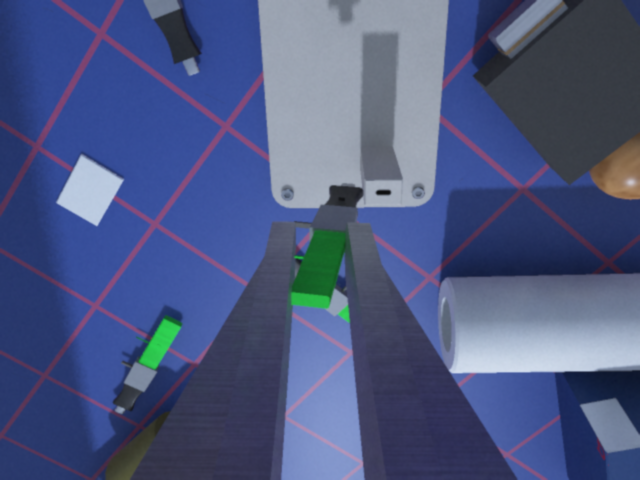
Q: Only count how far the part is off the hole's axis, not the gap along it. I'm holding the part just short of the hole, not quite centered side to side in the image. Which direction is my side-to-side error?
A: Leftward.

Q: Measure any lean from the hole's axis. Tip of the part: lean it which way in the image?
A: Left

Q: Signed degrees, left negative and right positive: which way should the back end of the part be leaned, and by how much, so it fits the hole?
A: +8°

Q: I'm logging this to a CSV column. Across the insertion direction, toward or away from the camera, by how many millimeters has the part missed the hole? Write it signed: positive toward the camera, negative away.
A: 5

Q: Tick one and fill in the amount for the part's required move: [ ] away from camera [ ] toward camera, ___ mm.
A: Away from camera, 5 mm

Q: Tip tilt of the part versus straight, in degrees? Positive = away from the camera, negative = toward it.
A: +2°
